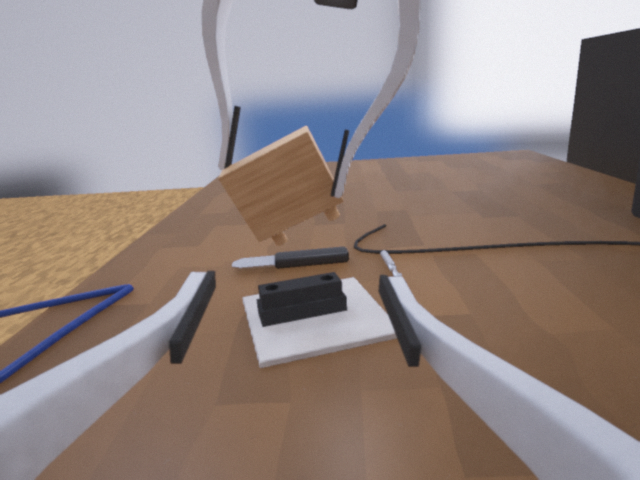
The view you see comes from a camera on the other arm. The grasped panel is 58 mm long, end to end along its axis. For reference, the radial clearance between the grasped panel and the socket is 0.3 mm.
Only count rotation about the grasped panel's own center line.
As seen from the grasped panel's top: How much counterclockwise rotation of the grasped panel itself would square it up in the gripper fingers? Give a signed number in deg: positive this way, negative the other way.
-19

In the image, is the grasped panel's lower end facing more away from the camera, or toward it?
Away
